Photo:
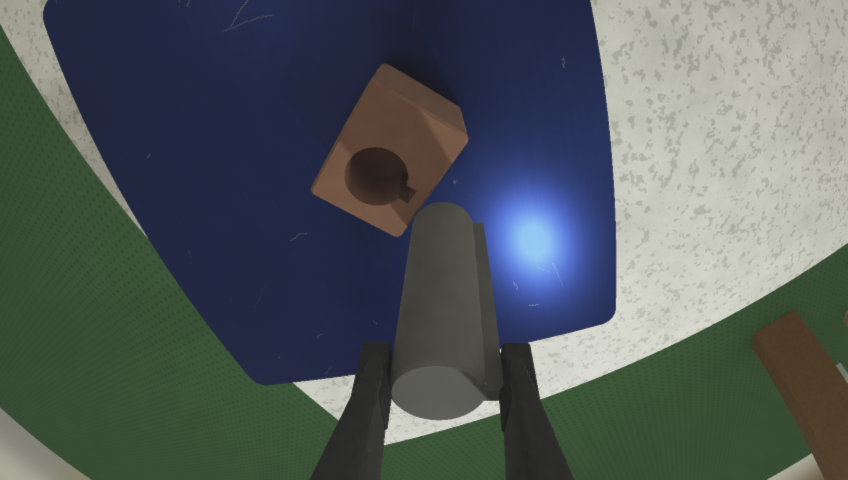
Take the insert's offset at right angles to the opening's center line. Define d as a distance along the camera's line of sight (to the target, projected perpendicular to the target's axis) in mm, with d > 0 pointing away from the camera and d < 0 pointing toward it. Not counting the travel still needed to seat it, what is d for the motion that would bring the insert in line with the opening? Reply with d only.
-25

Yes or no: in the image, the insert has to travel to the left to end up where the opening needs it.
Yes

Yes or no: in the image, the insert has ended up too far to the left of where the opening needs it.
No

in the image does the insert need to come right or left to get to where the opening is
left

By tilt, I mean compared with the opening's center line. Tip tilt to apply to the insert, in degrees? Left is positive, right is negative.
+3°

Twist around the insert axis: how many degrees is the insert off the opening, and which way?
33°, counterclockwise

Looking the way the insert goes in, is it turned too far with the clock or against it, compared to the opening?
Against it
